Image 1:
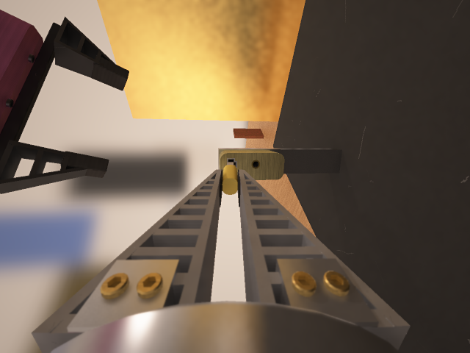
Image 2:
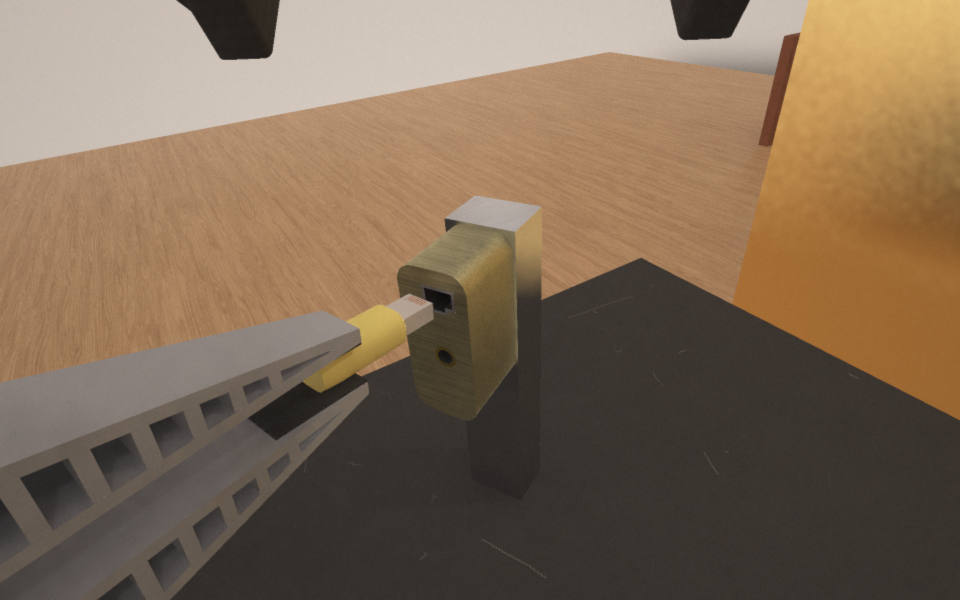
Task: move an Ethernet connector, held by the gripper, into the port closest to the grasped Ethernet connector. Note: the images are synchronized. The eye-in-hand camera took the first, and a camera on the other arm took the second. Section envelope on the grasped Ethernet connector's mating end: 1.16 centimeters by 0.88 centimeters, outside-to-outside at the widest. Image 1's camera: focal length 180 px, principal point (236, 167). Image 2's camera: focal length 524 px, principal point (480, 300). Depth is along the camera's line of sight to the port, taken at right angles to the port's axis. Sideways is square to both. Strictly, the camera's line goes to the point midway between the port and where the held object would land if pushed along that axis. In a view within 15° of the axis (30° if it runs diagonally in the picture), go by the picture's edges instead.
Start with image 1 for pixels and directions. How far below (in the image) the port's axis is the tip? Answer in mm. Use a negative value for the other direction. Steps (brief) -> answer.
Tip at (230, 167), port at (230, 164)
Gap along the axis ≈ 8.2 mm
Pushed straight in, it lands at (229, 165)
Its miss has a component of 1.3 px down in the image
Scale that way ≈ 0.89 px/mm
Offset = 1.3 / 0.89 = 1.5 mm
=> 1.5

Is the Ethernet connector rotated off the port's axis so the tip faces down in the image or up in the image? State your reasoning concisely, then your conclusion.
Tip at (230, 167)
30 mm back along its center line: (230, 177)
If it were straight, that would be at (233, 173)
The difference has a component of 4.9 px down in the image
At about 1.08 px/mm, that's 4.9 / 1.08 = 4.5 mm
Its tail end leans asin(4.5 / 30) = 9° that way, so its tip points up in the image
=> Up

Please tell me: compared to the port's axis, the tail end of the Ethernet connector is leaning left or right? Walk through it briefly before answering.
Tip at (230, 167)
30 mm back along its center line: (230, 177)
If it were straight, that would be at (233, 173)
The difference has a component of 2.9 px left
At about 1.1 px/mm, that's 2.9 / 1.1 = 2.6 mm
Its tail end leans asin(2.6 / 30) = 5° that way, so its tip points right
=> Left
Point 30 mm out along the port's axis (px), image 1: (233, 169)
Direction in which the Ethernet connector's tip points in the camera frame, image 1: [-0.03, -0.33, 0.94]
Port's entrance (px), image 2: (438, 298)
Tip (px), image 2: (421, 306)
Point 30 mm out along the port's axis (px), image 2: (388, 344)
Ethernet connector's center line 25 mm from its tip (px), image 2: (368, 336)
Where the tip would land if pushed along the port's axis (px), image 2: (434, 294)

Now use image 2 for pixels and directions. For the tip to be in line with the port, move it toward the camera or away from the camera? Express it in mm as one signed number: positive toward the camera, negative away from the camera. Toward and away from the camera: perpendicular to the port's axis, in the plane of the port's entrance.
0.0

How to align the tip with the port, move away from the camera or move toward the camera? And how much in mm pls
0.0 mm

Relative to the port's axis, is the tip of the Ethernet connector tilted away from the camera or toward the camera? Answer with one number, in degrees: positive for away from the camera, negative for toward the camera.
-2

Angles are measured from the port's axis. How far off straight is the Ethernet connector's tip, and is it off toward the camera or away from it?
2°, toward the camera
